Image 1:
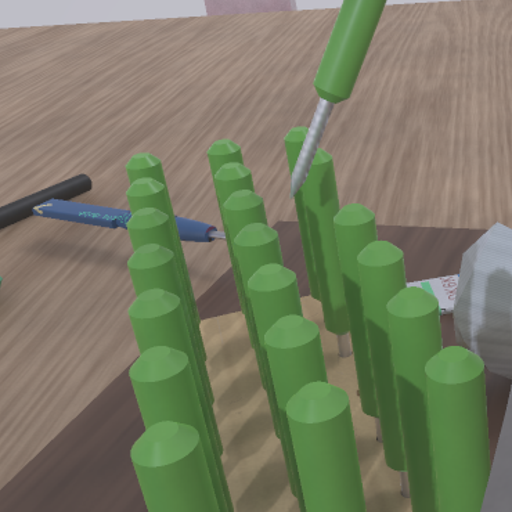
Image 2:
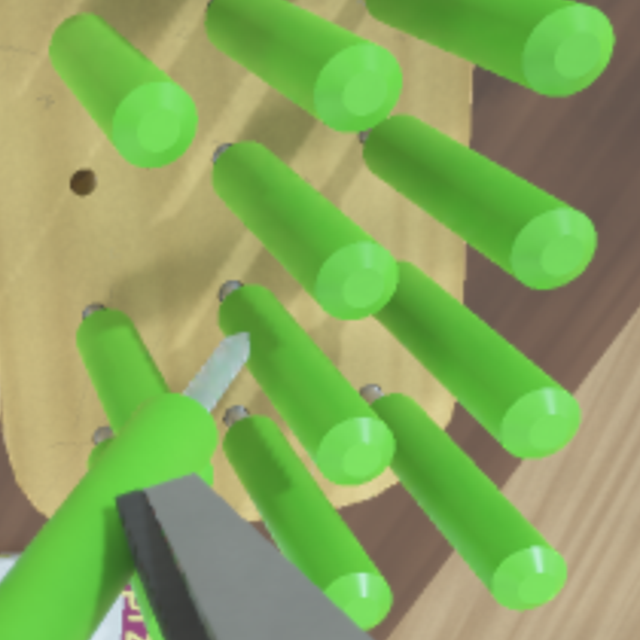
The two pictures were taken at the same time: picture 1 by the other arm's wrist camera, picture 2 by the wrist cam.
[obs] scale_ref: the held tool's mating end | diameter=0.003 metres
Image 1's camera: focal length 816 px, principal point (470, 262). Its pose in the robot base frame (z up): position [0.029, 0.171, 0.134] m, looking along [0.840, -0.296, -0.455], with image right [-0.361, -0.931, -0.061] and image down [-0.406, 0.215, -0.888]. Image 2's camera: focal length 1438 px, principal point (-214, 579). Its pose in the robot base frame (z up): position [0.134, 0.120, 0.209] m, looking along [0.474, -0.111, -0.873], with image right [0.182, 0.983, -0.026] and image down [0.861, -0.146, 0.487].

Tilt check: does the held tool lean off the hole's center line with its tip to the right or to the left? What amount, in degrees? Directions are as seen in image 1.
28 deg left

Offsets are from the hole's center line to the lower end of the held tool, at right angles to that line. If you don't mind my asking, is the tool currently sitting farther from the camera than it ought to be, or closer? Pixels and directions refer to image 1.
farther

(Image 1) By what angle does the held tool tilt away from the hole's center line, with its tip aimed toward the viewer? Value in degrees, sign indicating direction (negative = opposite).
+4

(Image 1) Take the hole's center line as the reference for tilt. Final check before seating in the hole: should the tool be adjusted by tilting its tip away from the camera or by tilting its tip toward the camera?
It should be adjusted by tilting its tip 4° away from the camera.
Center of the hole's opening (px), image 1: (363, 392)
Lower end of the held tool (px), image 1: (290, 198)
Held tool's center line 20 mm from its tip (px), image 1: (324, 108)
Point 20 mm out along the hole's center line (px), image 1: (352, 318)
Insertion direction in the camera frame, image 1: [0.06, 0.89, 0.46]
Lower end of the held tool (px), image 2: (246, 333)
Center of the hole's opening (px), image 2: (83, 182)
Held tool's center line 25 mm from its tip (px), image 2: (169, 439)
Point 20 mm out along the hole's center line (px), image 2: (110, 224)
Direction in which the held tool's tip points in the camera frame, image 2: [0.50, -0.49, 0.72]
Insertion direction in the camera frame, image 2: [0.03, -0.49, 0.87]
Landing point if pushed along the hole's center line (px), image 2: (150, 205)
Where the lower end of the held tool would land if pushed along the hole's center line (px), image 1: (324, 391)

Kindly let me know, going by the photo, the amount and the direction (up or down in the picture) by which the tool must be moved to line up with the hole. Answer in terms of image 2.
Up, 2.9 mm

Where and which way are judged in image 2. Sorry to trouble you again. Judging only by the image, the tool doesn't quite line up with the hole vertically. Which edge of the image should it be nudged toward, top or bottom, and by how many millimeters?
Top, 2.9 mm

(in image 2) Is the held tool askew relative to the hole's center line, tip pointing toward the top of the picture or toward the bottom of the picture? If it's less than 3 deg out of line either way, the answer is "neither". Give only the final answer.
Up
